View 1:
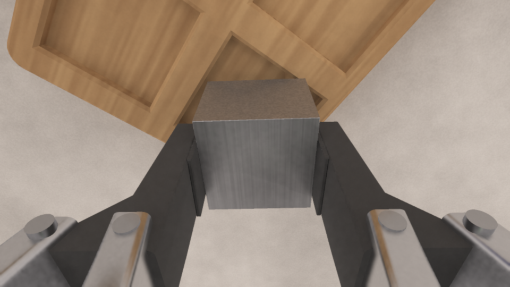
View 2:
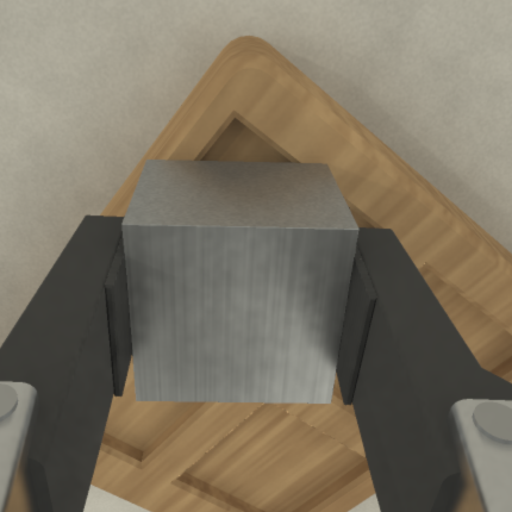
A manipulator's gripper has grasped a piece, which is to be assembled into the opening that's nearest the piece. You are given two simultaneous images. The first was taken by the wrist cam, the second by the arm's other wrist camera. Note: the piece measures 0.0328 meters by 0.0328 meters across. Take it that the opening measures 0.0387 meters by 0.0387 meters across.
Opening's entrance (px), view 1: (248, 112)
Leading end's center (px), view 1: (257, 122)
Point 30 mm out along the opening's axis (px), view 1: (246, 160)
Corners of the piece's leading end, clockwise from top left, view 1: (207, 81), (305, 78), (300, 156), (218, 158)
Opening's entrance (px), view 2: (250, 252)
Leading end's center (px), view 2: (234, 241)
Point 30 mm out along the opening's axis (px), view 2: (255, 351)
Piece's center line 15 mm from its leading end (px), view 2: (235, 281)
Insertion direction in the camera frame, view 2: [0.00, -0.53, 0.85]
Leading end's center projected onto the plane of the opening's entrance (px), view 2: (234, 237)
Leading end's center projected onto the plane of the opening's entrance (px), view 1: (257, 120)
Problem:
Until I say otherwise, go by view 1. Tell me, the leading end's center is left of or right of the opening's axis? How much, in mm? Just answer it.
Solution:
3.4 mm right
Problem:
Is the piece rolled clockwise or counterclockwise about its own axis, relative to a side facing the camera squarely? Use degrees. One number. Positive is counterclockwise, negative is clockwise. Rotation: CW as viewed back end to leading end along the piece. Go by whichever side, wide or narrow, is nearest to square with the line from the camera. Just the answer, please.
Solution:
2
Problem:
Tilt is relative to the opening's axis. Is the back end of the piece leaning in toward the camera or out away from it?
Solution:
away
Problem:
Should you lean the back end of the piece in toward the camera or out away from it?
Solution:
toward
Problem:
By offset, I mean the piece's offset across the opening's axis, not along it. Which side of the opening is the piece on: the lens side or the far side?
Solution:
the far side
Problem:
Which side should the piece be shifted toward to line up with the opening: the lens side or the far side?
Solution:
the lens side
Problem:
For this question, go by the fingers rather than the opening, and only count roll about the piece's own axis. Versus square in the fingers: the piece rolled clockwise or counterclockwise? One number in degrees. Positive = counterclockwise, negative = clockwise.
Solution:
1
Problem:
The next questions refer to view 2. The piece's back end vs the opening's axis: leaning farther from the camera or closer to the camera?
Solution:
Closer
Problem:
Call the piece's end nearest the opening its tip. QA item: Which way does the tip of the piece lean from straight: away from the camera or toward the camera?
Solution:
The tip leans 2° away from the camera.
